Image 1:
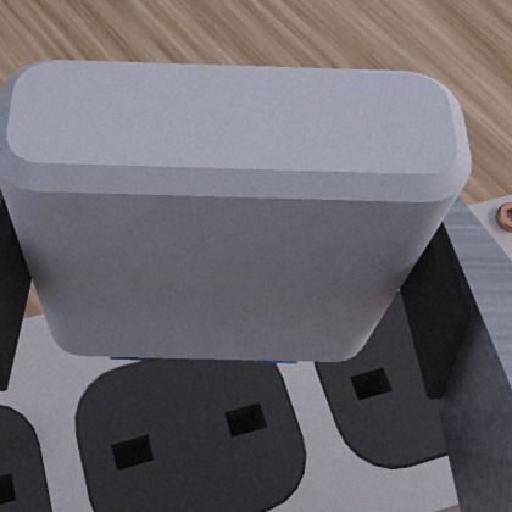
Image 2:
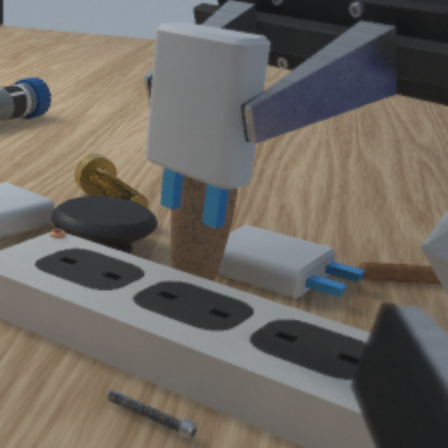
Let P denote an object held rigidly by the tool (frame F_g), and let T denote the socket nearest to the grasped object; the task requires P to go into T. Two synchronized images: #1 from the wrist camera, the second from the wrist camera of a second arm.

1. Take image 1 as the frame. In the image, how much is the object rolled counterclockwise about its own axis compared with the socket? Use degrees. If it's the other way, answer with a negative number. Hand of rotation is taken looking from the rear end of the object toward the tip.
-17

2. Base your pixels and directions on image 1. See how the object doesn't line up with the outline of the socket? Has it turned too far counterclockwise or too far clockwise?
clockwise

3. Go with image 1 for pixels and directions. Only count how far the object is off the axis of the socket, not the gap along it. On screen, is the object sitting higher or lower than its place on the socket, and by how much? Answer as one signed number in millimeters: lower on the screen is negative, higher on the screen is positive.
+5.4 mm

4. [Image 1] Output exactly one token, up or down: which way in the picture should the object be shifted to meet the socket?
down

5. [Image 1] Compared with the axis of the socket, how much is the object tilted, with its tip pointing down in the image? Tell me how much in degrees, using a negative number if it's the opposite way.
1

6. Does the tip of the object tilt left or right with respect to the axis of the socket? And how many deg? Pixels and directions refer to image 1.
0°

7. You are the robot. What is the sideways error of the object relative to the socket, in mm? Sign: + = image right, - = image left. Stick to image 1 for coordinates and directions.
+1.5 mm

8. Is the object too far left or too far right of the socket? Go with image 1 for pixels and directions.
right
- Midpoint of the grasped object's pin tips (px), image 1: (203, 349)
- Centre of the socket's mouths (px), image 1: (189, 435)
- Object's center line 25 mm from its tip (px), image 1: (211, 285)
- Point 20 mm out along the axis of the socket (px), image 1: (192, 409)
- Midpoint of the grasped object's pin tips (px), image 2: (190, 216)
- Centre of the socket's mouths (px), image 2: (193, 304)
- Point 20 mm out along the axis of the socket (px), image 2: (199, 253)
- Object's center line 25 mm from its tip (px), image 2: (198, 145)
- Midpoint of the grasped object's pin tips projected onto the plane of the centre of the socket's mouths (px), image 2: (179, 305)
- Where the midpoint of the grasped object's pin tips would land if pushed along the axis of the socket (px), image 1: (197, 406)

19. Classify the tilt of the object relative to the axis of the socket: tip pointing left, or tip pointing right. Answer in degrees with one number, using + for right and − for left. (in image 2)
1

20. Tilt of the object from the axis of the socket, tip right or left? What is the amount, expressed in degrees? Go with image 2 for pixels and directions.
1° right
